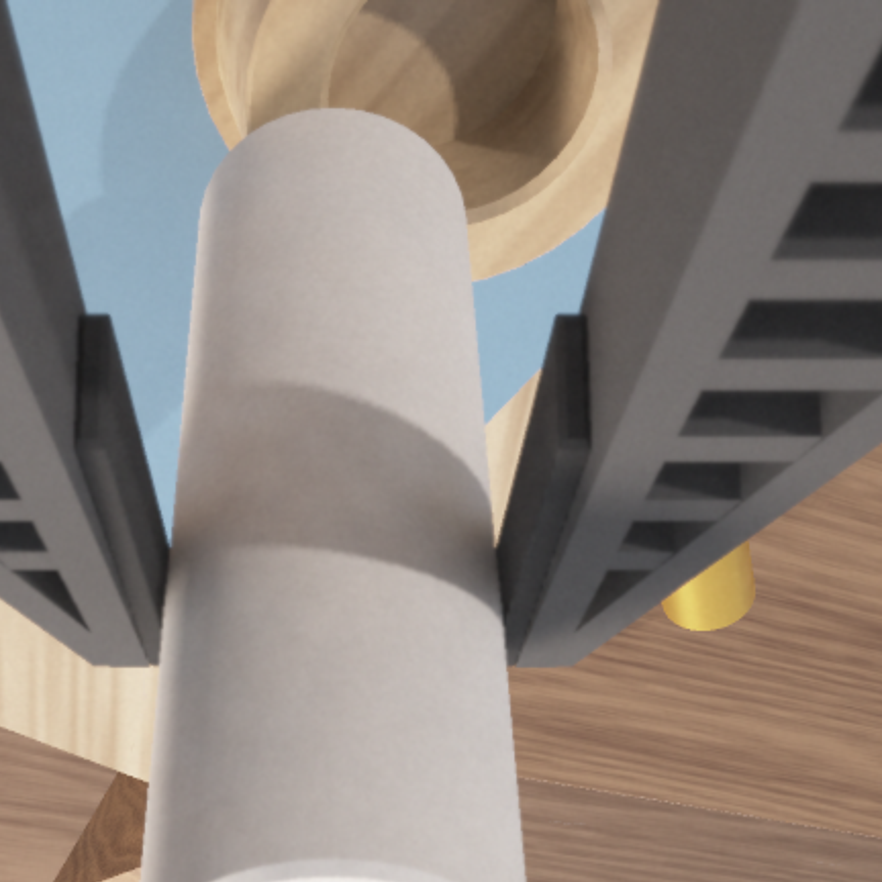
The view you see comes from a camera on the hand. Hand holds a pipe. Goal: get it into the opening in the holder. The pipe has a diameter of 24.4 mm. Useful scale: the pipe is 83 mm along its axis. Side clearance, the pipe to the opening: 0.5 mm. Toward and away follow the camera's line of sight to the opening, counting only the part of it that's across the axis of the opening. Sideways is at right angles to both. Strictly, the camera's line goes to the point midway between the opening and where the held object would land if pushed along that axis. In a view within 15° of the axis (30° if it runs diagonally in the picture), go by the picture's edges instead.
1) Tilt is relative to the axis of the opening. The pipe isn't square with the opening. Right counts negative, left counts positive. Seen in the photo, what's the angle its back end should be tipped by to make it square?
-12°
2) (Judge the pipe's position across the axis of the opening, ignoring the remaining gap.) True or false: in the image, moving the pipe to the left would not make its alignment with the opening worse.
False
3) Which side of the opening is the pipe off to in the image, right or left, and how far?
Left, 16.5 mm
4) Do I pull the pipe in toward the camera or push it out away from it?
Pull it in toward the camera, 3.0 mm.
